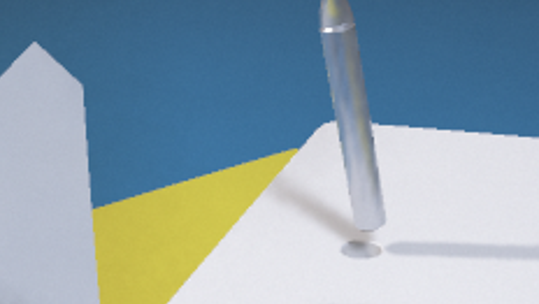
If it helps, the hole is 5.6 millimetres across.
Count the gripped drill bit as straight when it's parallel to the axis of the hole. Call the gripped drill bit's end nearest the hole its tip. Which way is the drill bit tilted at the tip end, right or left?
Right
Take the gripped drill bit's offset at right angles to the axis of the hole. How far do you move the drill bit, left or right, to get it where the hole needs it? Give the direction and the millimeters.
1.2 mm left
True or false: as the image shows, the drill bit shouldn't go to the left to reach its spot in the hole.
False
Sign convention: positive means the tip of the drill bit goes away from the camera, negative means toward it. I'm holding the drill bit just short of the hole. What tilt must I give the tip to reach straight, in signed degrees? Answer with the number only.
-4
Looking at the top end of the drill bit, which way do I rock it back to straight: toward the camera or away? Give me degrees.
Away from the camera, 4°
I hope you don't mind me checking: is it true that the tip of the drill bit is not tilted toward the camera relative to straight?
Yes
